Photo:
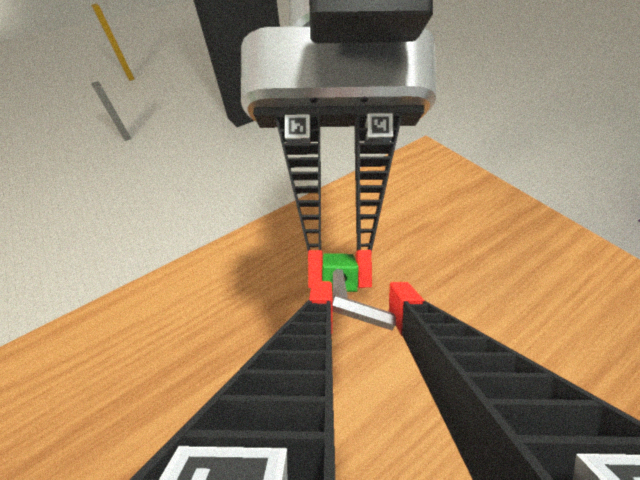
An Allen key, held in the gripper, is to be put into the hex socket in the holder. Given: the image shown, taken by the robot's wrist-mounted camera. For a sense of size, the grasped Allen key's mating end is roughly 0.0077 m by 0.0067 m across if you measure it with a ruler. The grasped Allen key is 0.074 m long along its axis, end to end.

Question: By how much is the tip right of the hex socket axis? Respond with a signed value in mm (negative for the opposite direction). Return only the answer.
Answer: -2
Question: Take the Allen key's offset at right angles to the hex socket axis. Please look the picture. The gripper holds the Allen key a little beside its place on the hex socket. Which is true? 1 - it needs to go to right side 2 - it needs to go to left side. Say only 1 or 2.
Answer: 1
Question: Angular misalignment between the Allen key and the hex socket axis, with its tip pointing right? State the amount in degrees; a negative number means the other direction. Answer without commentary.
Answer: 1
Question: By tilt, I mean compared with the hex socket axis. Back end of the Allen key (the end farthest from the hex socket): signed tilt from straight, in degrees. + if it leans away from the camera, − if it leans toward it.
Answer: -3°
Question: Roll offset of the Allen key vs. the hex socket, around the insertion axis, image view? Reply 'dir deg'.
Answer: cw 16
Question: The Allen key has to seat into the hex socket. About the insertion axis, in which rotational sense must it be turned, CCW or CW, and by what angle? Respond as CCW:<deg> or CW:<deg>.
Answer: CCW:16
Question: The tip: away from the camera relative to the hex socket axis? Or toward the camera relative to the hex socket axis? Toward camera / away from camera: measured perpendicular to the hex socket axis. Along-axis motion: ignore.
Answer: Toward
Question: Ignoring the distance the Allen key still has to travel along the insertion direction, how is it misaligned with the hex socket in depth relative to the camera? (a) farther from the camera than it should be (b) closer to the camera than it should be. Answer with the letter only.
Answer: b
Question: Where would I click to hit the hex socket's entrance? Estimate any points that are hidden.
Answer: (341, 278)
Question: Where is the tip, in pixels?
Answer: (338, 273)
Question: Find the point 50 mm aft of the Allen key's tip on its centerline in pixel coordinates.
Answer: (340, 293)
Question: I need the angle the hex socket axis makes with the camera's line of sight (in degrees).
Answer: 16°
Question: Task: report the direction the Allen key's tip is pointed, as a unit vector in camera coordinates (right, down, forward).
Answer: [0.04, -0.09, 1.00]
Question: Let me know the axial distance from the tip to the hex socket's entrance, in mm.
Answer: 0 mm
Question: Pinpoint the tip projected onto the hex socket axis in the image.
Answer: (341, 278)
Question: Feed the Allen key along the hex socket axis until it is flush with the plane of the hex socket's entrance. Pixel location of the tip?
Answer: (338, 273)
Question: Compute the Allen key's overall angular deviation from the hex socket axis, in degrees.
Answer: 3°
